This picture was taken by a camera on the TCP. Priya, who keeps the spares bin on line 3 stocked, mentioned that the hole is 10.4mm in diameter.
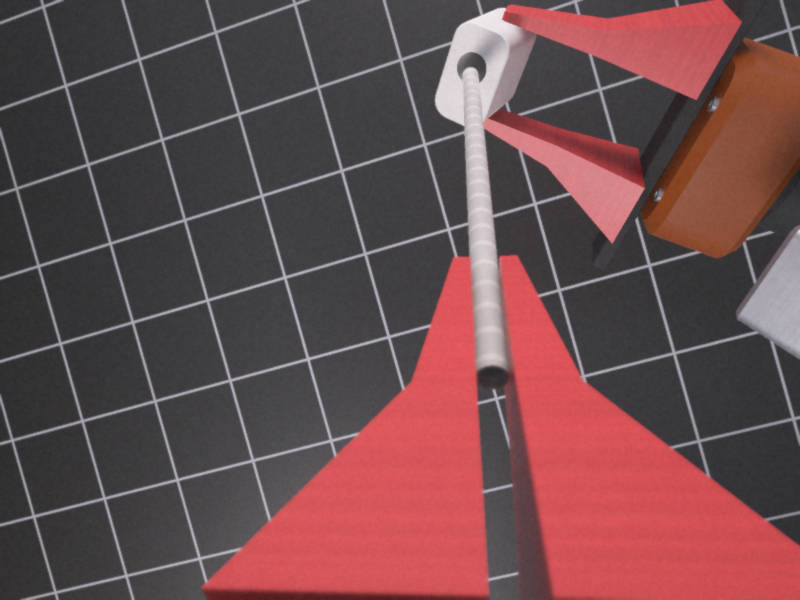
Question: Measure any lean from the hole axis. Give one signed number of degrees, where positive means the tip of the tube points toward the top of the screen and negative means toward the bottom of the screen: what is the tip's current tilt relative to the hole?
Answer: 16

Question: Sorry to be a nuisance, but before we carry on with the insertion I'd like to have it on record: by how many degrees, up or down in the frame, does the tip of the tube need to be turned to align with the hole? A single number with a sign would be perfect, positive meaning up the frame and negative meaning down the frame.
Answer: -16°

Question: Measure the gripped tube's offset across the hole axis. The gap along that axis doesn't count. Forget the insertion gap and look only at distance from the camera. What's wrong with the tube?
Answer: Too close to the camera.

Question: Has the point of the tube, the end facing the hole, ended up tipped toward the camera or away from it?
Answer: Away from it

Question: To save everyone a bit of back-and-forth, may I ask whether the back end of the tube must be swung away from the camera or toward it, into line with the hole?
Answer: Away

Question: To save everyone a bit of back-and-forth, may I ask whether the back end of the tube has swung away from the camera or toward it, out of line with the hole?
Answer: Toward

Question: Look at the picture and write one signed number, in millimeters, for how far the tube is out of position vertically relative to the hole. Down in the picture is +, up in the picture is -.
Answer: +1.6 mm
